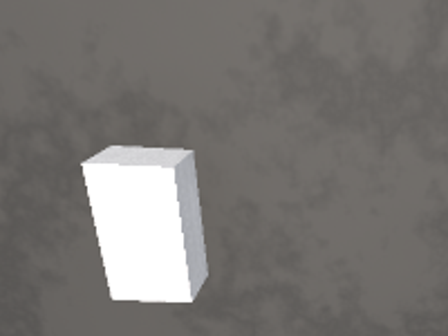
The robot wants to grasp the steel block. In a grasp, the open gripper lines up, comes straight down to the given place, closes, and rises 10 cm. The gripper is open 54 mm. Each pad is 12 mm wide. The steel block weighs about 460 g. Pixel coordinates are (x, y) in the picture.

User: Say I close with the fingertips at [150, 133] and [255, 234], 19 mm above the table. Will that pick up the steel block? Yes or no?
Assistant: No
